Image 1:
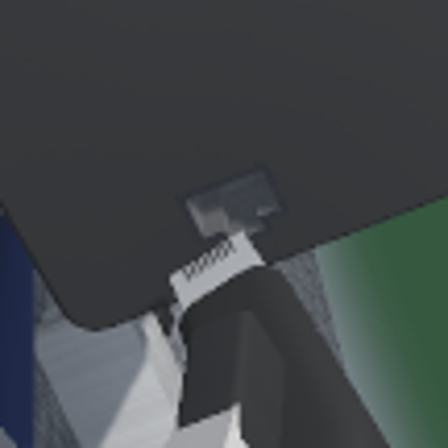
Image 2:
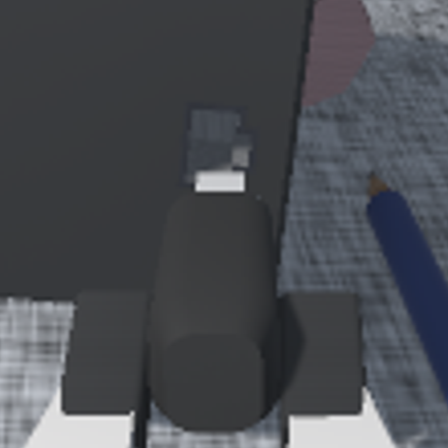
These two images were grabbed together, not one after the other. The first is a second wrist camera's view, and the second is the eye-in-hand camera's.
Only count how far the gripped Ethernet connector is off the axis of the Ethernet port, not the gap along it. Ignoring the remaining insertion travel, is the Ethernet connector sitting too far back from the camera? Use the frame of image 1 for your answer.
Yes.
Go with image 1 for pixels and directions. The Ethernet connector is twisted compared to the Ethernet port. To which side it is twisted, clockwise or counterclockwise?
Counterclockwise
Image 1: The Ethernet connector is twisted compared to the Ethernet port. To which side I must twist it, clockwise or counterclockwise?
Clockwise
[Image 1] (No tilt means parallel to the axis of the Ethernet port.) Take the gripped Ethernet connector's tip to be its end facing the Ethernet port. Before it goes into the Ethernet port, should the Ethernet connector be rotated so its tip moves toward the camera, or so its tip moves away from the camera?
It should be rotated so its tip moves toward the camera.
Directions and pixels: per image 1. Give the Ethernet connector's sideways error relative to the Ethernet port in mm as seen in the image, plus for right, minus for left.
-3.1 mm
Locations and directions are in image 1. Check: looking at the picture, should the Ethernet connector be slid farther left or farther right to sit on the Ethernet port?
Farther right
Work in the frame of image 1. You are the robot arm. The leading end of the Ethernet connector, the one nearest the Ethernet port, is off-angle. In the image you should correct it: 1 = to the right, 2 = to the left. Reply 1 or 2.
1
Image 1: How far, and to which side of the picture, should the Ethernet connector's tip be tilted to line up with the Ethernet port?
10.2° to the right
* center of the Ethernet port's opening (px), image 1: (232, 204)
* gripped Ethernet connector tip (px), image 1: (217, 271)
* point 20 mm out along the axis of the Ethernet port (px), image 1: (241, 277)
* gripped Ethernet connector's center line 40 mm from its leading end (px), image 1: (298, 429)
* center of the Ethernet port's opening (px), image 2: (211, 147)
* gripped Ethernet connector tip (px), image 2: (222, 211)
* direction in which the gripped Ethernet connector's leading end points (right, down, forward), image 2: [-0.02, -0.30, 0.95]
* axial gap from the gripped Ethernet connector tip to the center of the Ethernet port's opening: 12.3 mm
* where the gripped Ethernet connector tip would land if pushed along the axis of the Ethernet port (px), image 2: (224, 172)
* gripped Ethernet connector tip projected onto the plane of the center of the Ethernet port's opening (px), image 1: (213, 226)
